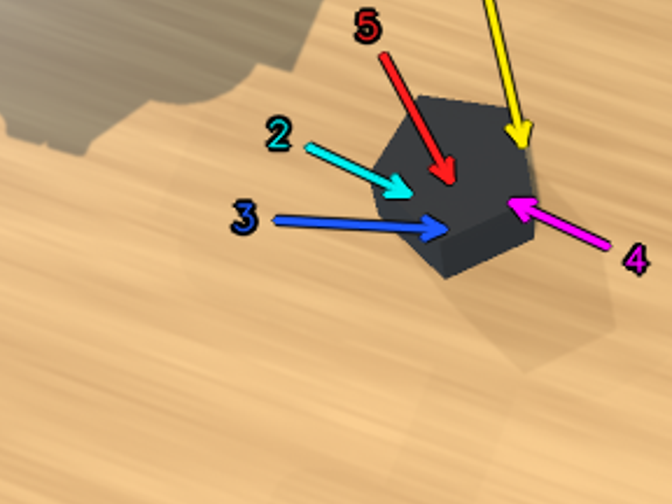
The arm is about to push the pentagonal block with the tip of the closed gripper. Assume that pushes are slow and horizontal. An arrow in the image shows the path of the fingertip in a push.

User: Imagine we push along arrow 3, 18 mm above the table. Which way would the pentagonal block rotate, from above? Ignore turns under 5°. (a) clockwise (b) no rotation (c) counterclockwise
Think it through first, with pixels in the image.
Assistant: The push goes from [277, 220] to [443, 229].
In the image, it goes mostly right.
The center of mass is at [458, 184]. Projected to the push's height, it's at [456, 171].
The push's line passes below the center of mass.
Pushing right, below the center of mass, turns it counterclockwise.
Answer: c
